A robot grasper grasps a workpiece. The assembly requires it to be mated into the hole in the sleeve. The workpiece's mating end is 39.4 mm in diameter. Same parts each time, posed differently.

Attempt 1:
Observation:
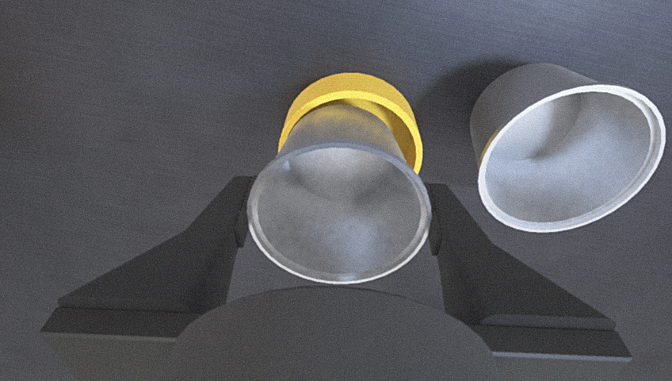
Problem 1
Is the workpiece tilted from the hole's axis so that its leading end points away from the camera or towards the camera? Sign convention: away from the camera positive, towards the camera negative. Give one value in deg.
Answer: 0

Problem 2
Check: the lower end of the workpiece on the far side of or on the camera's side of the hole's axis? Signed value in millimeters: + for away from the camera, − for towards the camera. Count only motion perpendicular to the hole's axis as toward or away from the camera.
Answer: -1.2
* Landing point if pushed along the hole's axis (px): [341, 157]

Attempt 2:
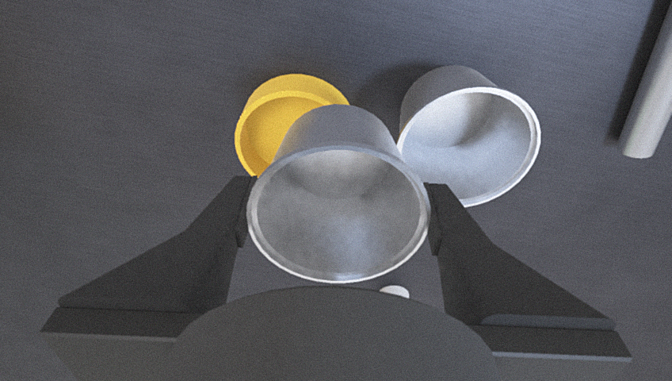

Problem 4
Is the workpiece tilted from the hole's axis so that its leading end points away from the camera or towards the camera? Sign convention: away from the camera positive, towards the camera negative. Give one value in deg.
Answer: 1

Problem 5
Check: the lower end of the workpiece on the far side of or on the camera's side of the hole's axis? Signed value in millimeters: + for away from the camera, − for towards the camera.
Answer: -14.0
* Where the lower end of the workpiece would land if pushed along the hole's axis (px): [338, 123]

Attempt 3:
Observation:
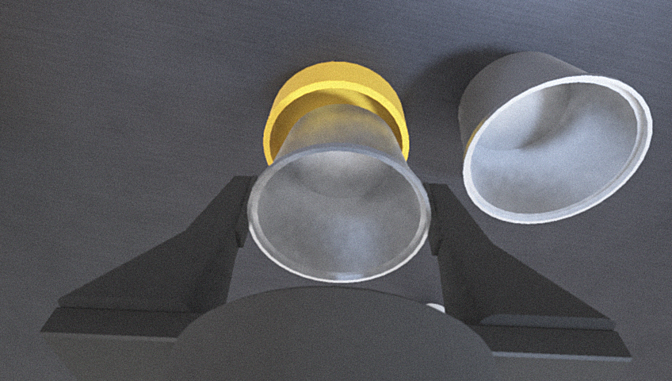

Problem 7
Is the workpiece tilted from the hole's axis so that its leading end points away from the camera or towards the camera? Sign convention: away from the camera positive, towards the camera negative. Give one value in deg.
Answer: 0

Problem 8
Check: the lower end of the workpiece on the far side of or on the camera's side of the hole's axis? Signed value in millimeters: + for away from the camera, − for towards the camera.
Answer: 1.4
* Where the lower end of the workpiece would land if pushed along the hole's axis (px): [341, 154]

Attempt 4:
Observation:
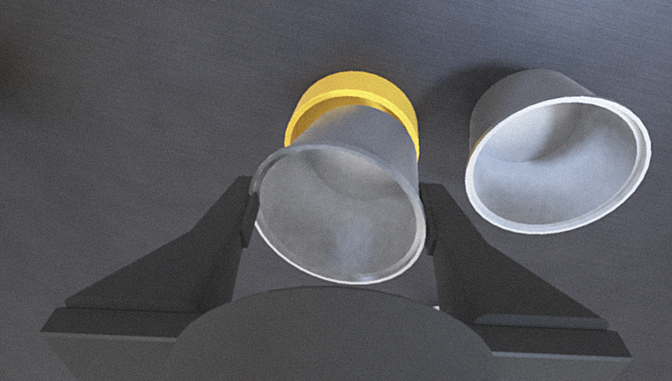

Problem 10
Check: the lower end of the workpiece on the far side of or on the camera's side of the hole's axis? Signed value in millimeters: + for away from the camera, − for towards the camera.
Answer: -5.6
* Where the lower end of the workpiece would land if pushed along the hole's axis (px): [362, 142]

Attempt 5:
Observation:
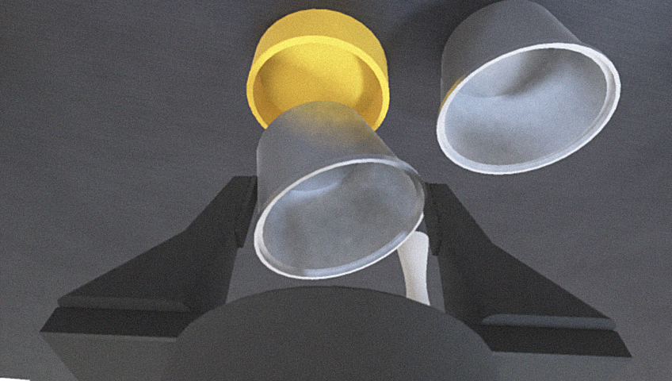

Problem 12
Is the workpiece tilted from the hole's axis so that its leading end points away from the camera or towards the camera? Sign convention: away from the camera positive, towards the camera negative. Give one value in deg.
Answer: 7

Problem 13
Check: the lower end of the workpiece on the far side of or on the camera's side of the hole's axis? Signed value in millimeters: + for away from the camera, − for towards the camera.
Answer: 6.6
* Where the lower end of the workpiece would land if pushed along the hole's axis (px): [317, 116]
